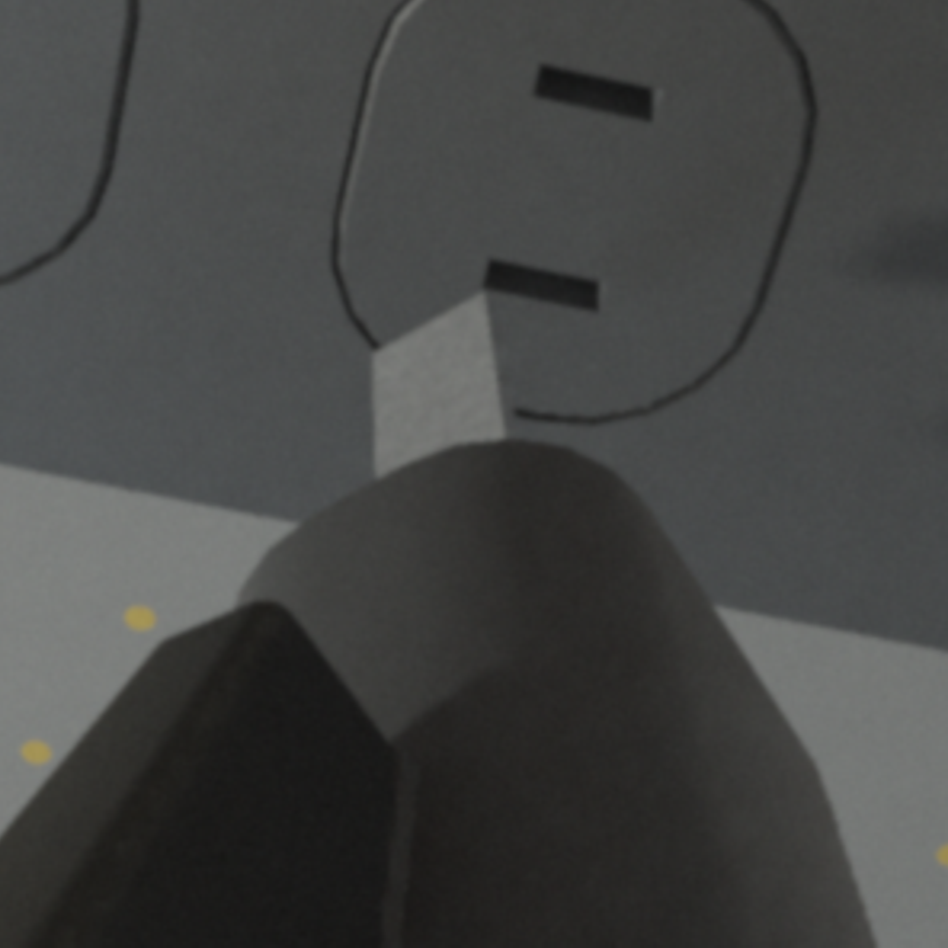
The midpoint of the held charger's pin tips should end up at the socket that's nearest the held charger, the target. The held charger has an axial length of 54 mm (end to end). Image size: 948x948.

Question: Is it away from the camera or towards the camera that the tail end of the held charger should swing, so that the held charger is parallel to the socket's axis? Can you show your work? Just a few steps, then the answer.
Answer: If it were straight, the held charger would be seen about 40° from end-on
It's seen about 36° from end-on
Its tail end leans 40 - 36 = 4° towards the camera, so its leading end points away from the camera
Final answer: away
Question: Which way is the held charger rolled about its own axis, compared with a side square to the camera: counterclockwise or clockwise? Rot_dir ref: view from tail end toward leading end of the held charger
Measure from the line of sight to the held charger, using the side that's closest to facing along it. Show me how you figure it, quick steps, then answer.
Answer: Across its leading end, its midline runs from (443, 452) to (552, 391)
Square to the camera, that would run from (435, 432) to (559, 410)
So it's rolled about 22° counterclockwise
Final answer: counterclockwise
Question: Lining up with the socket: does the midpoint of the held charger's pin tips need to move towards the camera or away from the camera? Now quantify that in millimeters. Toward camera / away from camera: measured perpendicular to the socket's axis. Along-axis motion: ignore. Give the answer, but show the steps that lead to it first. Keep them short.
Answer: Leading end at (497, 421), socket at (570, 191)
Gap along the axis ≈ 11.4 mm
Pushed straight in, it lands at (509, 286)
Its miss has a component of 98.3 px away from the camera
Scale that way ≈ 15.25 px/mm
Offset = 98.3 / 15.25 = 6.4 mm
Final answer: 6.4 mm towards
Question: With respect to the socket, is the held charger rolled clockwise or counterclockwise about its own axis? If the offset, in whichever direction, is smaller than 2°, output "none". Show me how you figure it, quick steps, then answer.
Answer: Across its leading end, its midline runs from (443, 452) to (552, 391)
Matched to the socket, that would run from (436, 414) to (557, 429)
So it's rolled about 42° counterclockwise
Final answer: counterclockwise
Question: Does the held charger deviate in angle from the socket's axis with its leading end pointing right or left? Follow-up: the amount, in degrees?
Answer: 8° left
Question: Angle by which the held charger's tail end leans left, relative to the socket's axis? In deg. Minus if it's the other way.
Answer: -8
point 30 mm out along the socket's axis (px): (556, 614)
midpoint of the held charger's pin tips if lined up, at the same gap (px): (566, 317)
